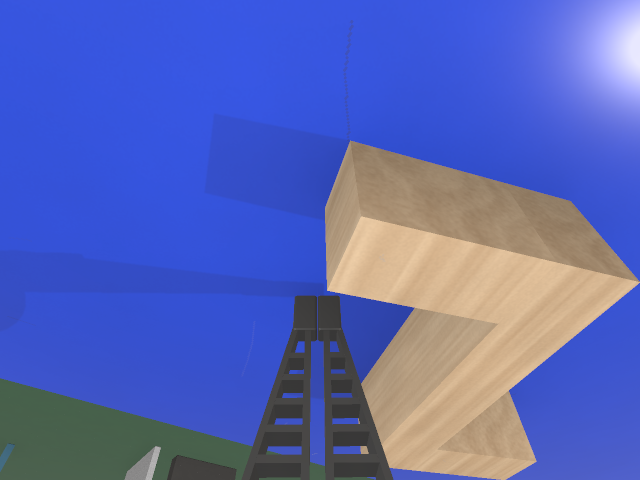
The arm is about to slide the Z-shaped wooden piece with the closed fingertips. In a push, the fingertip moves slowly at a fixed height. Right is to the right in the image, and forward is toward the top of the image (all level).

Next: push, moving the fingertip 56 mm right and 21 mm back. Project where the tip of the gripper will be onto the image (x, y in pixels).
(455, 334)

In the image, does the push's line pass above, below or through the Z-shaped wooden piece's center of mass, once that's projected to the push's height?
Through it

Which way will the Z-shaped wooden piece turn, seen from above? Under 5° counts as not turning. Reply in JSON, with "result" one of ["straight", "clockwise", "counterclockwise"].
{"result": "straight"}
